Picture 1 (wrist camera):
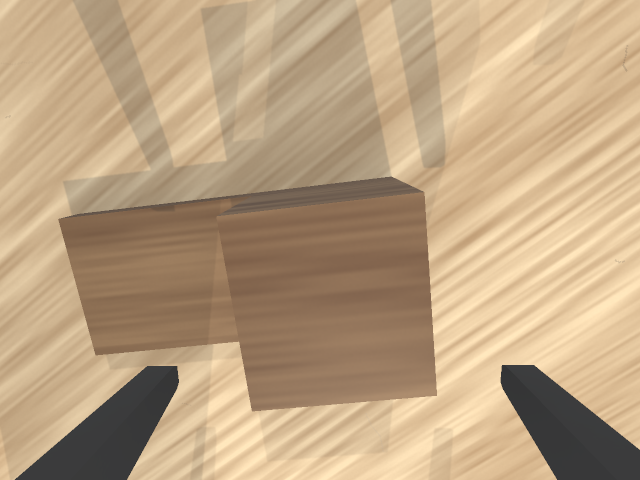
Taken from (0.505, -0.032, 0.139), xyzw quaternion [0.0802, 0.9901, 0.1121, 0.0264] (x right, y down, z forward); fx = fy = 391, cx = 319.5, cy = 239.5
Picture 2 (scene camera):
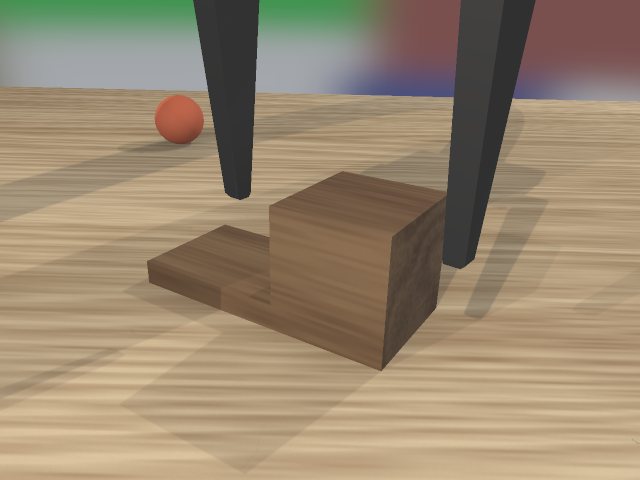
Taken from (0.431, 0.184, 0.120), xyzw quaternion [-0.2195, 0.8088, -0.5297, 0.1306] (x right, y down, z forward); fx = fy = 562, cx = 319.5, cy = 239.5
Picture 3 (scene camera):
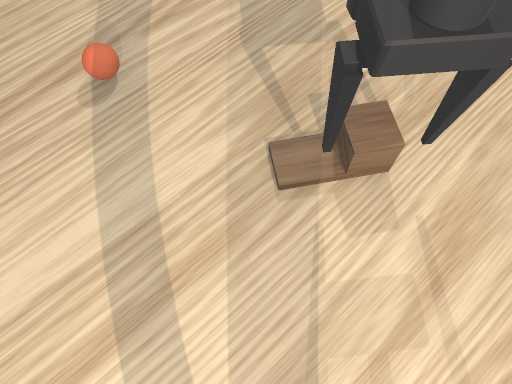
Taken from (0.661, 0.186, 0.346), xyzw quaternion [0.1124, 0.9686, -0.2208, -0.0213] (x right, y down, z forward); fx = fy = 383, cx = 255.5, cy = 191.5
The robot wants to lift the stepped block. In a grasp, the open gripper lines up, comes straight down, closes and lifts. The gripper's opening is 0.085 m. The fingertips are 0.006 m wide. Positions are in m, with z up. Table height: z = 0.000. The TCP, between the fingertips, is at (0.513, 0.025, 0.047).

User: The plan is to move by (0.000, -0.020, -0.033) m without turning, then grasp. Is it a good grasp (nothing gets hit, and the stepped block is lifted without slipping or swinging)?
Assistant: Yes.
